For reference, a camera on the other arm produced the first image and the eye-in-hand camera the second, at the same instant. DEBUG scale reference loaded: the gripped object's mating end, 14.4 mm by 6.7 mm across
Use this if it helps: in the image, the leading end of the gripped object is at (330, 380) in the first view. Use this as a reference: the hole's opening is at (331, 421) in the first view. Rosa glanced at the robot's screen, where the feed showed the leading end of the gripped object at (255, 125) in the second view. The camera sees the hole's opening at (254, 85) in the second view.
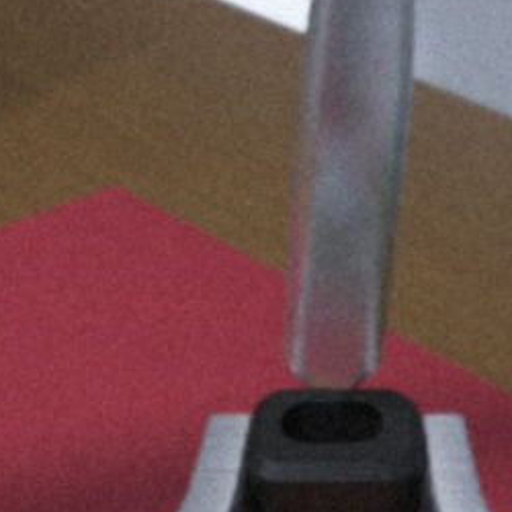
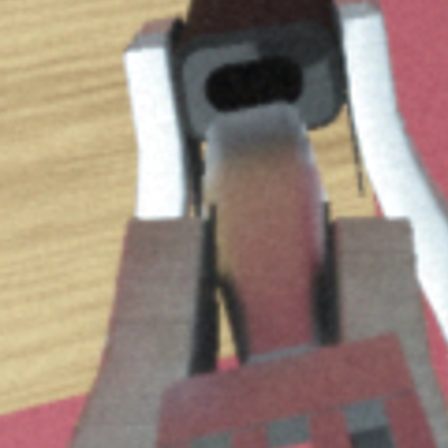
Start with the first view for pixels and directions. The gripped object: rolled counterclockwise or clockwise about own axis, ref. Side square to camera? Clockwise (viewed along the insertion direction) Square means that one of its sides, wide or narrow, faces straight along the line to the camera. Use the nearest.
counterclockwise
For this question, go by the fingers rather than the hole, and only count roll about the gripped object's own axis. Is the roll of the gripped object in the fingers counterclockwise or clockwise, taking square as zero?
counterclockwise
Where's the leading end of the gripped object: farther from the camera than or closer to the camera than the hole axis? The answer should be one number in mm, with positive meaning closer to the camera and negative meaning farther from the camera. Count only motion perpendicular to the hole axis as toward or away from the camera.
2
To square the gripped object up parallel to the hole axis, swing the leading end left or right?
right
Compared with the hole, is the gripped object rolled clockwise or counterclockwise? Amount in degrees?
2° counterclockwise
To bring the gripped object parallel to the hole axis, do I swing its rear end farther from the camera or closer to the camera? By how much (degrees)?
10° closer
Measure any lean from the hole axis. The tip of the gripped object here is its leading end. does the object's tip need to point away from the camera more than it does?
yes
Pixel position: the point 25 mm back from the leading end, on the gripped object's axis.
(344, 218)
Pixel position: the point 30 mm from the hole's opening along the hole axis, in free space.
(328, 259)
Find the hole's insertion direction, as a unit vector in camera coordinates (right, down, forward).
[0.00, 0.88, 0.48]
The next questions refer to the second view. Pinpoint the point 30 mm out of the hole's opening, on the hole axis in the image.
(248, 169)
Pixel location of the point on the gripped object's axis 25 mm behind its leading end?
(260, 168)
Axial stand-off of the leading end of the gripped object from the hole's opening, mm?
11 mm
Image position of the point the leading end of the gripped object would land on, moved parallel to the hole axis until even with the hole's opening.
(257, 98)
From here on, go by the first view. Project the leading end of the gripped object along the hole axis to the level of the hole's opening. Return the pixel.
(331, 432)
